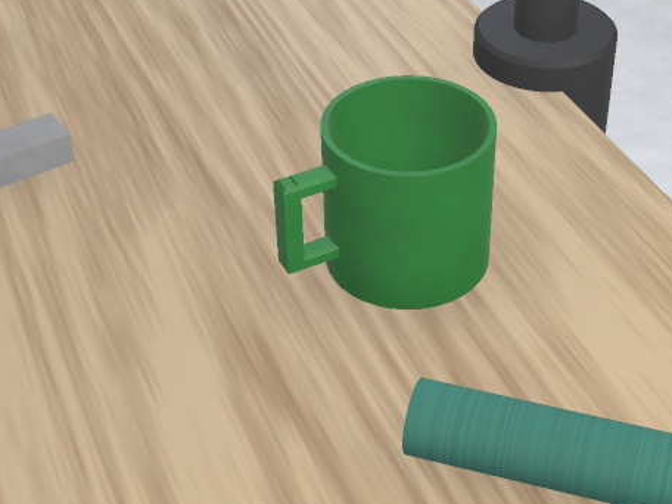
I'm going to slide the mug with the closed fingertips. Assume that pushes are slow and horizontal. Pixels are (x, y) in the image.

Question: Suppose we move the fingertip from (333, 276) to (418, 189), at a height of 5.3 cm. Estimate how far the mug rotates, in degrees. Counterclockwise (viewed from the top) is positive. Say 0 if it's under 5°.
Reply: 22
